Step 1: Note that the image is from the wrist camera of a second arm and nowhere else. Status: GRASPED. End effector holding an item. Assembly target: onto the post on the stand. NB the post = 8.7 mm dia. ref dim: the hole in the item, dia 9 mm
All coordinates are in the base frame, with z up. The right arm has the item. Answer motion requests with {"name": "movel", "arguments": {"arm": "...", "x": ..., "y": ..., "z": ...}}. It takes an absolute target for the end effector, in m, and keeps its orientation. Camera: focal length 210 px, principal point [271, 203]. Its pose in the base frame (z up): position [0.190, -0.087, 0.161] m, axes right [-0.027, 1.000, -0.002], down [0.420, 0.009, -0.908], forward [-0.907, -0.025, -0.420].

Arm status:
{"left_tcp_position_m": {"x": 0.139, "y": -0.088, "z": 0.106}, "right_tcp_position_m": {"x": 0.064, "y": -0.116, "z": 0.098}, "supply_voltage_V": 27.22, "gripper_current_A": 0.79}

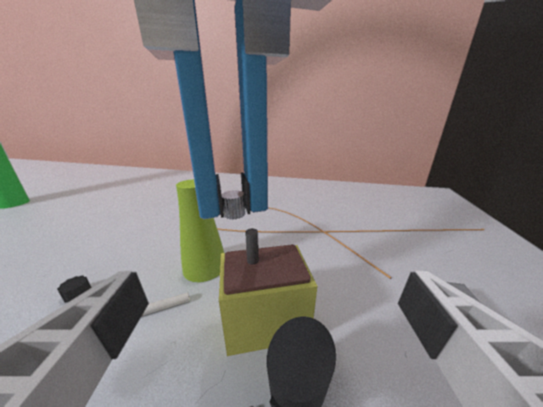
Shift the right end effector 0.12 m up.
{"name": "movel", "arguments": {"arm": "right", "x": 0.064, "y": -0.116, "z": 0.218}}
